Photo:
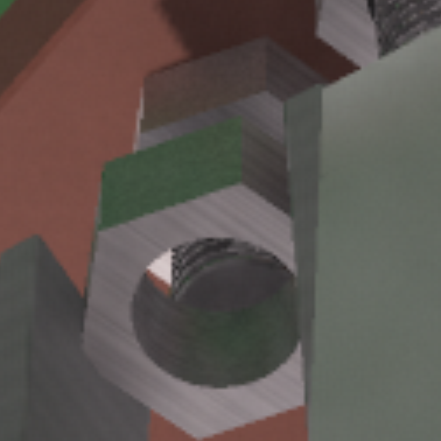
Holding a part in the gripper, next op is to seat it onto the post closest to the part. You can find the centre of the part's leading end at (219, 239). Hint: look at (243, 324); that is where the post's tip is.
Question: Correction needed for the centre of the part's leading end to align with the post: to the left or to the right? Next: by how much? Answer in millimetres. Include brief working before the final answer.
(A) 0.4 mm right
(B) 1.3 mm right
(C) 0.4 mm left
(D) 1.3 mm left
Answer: Leading end at (219, 239), post at (243, 324)
Gap along the axis ≈ 1.2 mm
Pushed straight on, it lands at (220, 227)
Its miss has a component of 25.9 px to the left
Scale that way ≈ 19.48 px/mm
Offset = 25.9 / 19.48 = 1.3 mm
=> B

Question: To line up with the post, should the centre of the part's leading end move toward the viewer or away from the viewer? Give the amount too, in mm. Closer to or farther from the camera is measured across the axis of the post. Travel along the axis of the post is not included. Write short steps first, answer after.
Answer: Leading end at (219, 239), post at (243, 324)
Gap along the axis ≈ 1.2 mm
Pushed straight on, it lands at (220, 227)
Its miss has a component of 96.7 px toward the viewer
Scale that way ≈ 16.9 px/mm
Offset = 96.7 / 16.9 = 5.7 mm
=> 5.7 mm away

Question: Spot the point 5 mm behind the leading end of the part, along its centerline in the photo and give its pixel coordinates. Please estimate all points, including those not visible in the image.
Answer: (219, 293)

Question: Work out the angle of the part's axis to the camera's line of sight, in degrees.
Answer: 32

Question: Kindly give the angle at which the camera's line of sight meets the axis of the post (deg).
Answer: 32

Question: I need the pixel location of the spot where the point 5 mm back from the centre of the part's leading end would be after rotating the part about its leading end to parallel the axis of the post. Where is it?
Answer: (218, 292)
